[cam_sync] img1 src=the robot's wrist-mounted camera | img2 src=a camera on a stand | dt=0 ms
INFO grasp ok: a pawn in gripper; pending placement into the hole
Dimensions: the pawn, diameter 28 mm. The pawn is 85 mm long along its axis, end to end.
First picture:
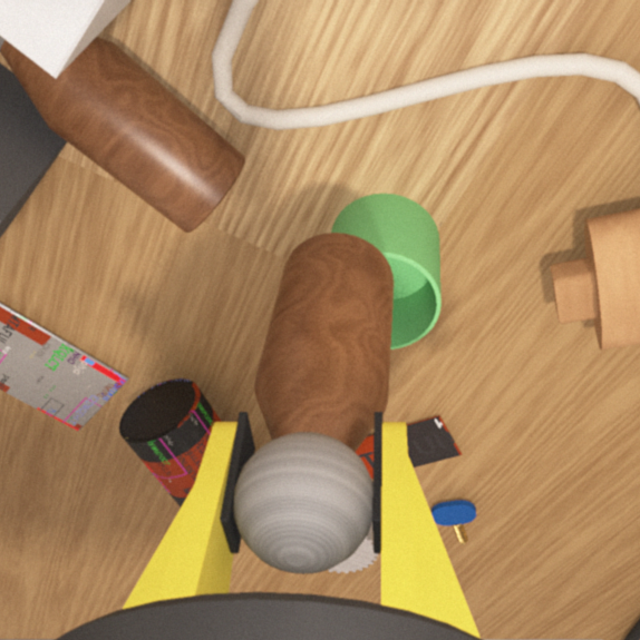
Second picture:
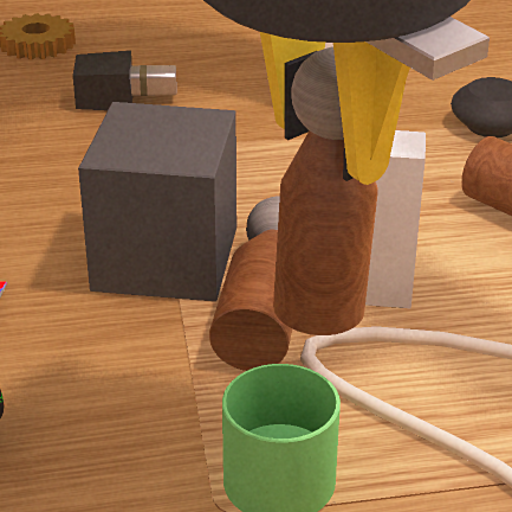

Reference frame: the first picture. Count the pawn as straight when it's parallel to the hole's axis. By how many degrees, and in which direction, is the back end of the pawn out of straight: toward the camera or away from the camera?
2°, toward the camera

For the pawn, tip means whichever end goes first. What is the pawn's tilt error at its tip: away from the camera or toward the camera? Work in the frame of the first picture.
The tip is off by 2° away from the camera.

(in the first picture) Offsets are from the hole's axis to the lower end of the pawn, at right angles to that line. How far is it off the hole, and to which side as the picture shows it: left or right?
11.8 mm to the left

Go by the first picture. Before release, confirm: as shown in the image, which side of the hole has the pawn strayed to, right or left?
Left

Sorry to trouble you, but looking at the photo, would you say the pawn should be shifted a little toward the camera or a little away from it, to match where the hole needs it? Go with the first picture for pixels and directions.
away

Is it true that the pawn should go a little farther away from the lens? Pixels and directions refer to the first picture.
Yes

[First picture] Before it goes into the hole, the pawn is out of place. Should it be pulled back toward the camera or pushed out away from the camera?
Pushed out
